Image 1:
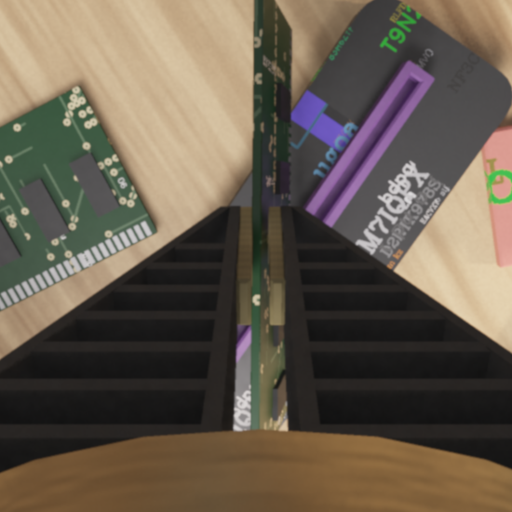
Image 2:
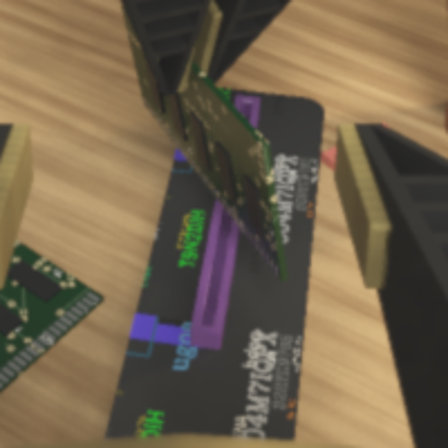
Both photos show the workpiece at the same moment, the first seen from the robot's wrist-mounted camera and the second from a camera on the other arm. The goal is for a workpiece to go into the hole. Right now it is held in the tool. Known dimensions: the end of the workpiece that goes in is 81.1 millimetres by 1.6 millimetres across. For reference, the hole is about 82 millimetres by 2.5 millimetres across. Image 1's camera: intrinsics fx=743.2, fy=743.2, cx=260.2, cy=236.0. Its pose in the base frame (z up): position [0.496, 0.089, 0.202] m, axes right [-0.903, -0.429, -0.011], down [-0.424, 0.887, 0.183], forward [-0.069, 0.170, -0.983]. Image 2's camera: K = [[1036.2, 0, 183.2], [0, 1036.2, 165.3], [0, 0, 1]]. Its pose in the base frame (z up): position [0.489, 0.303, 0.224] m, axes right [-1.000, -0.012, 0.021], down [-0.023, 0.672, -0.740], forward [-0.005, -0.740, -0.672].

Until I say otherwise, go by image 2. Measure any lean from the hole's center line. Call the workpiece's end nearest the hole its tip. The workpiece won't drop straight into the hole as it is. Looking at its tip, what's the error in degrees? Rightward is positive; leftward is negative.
+10°

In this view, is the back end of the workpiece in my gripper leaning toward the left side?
Yes

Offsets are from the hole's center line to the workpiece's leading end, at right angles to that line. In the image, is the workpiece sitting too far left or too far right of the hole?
Left

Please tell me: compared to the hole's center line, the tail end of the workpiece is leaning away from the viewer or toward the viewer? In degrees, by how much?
1° away

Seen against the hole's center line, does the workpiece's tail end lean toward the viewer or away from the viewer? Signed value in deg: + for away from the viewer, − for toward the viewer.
1

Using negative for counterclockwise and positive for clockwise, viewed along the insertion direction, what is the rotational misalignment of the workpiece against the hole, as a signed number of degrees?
-34°

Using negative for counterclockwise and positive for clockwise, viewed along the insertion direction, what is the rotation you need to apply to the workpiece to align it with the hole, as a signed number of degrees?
+34°

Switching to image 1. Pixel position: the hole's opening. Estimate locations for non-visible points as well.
[306, 235]

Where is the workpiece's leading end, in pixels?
[286, 222]

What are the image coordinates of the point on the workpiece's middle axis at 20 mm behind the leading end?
[273, 228]

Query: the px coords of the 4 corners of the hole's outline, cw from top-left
[408, 79], [417, 85], [213, 379], [204, 373]

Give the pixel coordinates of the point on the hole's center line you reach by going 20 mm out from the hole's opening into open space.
[312, 253]

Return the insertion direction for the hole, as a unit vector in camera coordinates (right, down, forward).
[0.01, -0.18, 0.98]

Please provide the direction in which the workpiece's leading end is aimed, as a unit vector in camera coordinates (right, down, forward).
[0.16, -0.07, 0.98]

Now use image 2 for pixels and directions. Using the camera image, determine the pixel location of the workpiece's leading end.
[207, 182]

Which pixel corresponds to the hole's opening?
[229, 199]

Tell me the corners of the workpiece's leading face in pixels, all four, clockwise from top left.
[146, 108], [151, 106], [284, 274], [278, 277]

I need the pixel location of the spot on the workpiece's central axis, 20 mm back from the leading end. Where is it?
[195, 121]

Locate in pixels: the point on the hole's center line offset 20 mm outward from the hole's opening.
[233, 140]

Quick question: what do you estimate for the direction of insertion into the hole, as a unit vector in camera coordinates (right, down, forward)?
[-0.02, 0.74, 0.67]

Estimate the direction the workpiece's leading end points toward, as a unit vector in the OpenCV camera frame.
[0.16, 0.76, 0.64]

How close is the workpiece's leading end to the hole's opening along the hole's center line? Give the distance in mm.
5 mm

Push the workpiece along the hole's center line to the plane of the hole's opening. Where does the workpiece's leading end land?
[207, 195]

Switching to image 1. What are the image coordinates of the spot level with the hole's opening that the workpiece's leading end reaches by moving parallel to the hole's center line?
[286, 218]

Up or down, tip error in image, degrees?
Down 6°

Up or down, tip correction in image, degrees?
Up 6°

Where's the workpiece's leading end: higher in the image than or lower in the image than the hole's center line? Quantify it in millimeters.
4 mm higher

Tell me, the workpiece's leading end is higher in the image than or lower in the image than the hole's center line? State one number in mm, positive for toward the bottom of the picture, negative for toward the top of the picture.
-4
